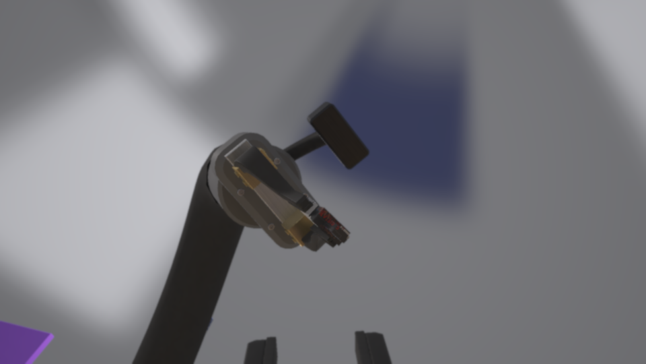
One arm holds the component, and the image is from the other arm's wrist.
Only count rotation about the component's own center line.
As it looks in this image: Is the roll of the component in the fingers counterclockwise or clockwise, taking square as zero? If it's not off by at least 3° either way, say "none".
Counterclockwise
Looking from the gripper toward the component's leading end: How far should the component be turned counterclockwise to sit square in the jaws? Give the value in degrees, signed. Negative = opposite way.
7
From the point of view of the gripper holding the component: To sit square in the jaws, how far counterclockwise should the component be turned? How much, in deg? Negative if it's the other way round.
7
